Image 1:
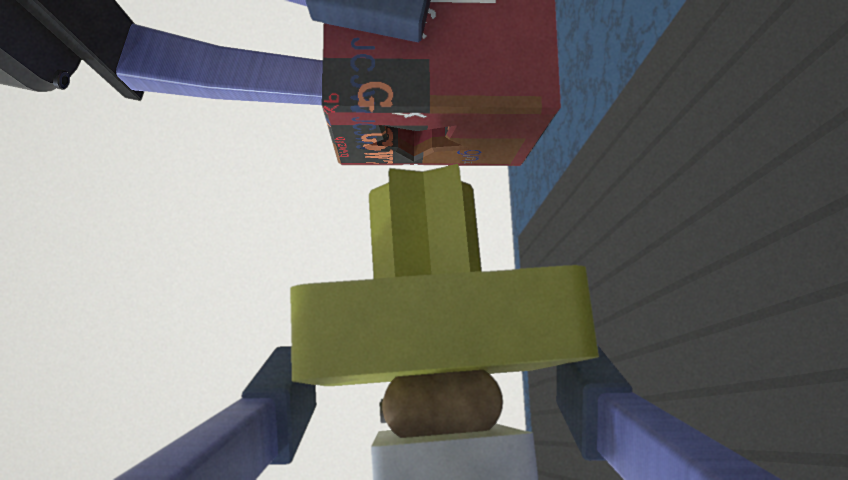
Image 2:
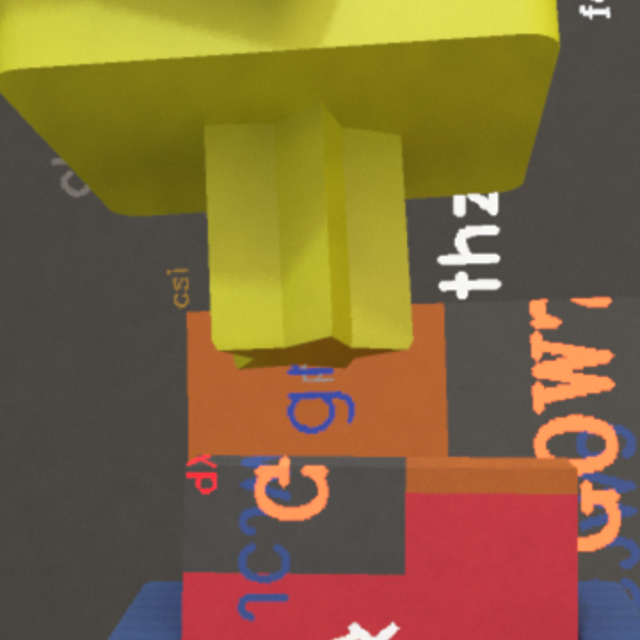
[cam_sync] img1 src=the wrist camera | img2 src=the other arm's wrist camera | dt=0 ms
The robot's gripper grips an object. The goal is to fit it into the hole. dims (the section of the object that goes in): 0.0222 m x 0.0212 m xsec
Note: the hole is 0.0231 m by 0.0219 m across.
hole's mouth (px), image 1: (416, 143)
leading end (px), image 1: (421, 181)
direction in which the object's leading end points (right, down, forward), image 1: [-0.08, -0.97, 0.24]
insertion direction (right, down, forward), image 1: [-0.01, -0.98, 0.18]
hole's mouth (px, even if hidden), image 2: (389, 459)
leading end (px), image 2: (308, 355)
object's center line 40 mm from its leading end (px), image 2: (292, 15)
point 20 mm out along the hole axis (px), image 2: (391, 278)
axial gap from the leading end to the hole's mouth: 11.4 mm
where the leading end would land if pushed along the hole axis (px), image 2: (307, 458)
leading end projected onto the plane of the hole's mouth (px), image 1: (421, 128)

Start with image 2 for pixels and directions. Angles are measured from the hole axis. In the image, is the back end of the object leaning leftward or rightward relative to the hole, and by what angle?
Leftward, 4°

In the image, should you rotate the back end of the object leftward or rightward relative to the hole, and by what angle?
Rightward, 4°

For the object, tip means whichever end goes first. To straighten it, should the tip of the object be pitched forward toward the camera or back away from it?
The tip should be pitched back away from the camera.

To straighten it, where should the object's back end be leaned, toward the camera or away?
It should be leaned toward the camera.

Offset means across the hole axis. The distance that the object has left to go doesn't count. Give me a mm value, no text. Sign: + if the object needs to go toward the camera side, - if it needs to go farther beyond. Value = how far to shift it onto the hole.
1.3

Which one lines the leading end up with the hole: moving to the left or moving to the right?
right

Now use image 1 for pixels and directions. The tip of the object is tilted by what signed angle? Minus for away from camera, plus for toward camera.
-4°
